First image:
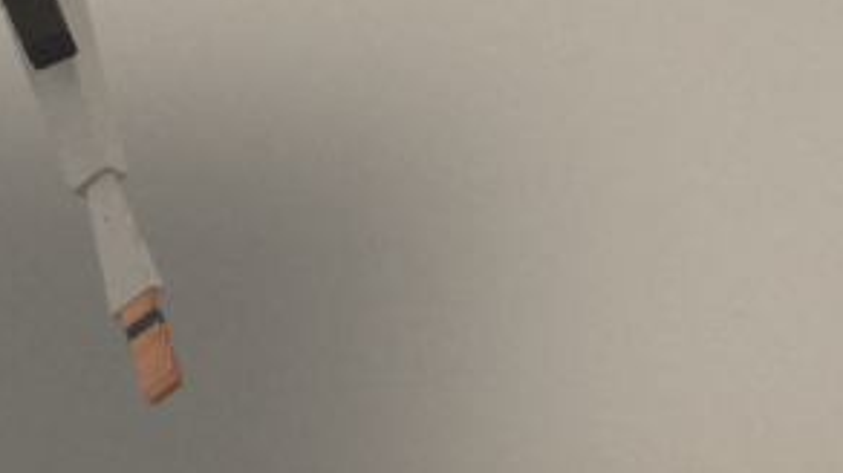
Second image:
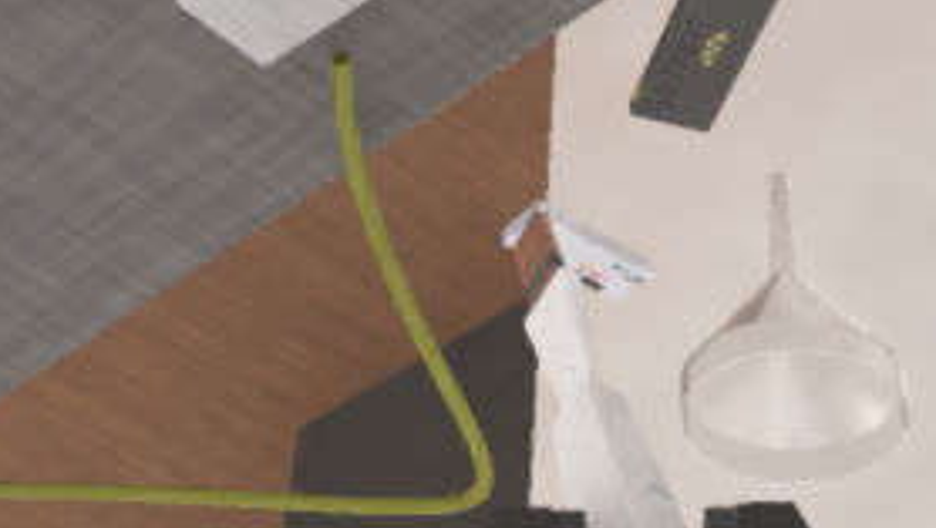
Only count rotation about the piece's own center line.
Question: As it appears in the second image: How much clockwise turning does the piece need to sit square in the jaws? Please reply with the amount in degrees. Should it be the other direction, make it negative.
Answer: -30
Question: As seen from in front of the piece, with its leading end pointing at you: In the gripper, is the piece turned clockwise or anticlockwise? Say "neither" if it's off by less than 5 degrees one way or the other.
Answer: anticlockwise
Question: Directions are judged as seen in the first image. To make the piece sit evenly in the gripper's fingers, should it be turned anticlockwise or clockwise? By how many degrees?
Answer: 30 degrees clockwise
